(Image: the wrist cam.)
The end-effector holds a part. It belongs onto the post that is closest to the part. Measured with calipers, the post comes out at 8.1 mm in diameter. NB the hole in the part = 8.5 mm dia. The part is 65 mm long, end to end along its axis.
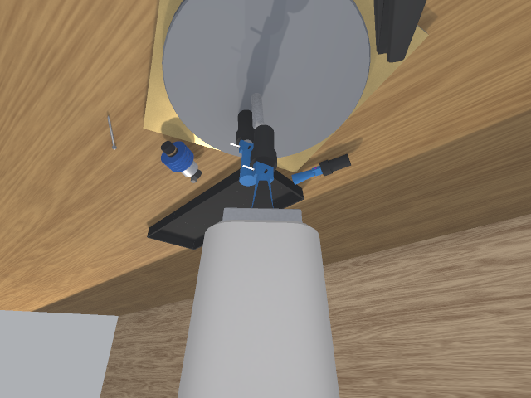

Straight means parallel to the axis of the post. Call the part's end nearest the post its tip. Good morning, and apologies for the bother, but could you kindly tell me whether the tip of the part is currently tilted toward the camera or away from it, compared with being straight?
Away
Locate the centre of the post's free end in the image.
[258, 125]
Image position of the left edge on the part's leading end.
[254, 132]
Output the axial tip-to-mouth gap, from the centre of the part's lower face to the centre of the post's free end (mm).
6.2 mm
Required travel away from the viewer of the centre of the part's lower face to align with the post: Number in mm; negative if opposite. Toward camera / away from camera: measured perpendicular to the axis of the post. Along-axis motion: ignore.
-0.8
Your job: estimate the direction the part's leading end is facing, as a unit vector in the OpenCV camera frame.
[0.01, -0.83, 0.56]
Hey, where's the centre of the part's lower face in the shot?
[264, 132]
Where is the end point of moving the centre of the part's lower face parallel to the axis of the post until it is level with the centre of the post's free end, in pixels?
[263, 126]
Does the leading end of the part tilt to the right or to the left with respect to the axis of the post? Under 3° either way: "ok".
right
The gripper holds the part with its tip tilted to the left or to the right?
The tip is tilted to the right.
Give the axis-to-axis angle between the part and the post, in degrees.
5°
